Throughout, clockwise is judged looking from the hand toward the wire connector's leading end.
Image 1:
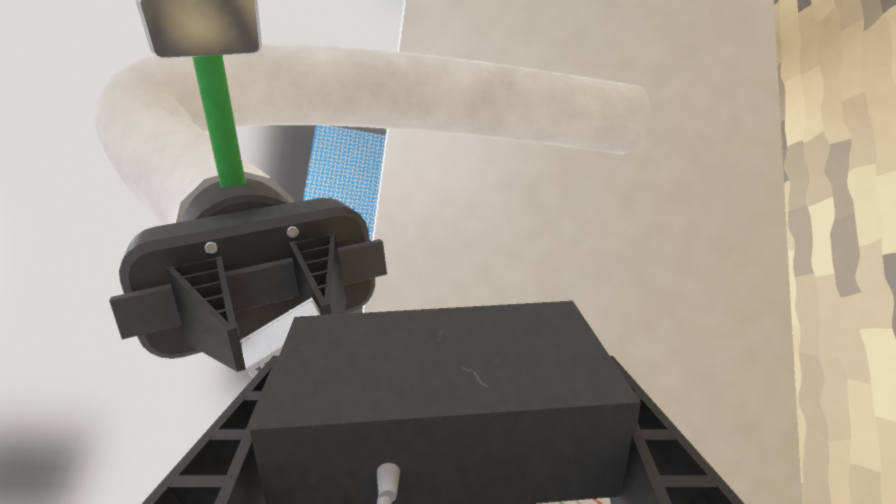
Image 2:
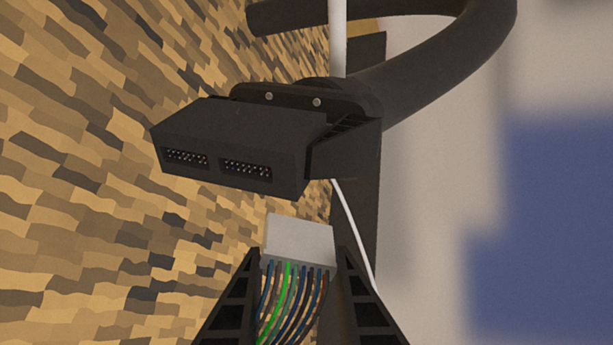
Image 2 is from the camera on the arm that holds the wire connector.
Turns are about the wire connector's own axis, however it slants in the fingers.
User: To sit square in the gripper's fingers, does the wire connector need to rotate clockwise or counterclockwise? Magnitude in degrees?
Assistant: 19° counterclockwise

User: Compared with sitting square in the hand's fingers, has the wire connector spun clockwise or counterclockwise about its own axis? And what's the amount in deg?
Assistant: 19° clockwise
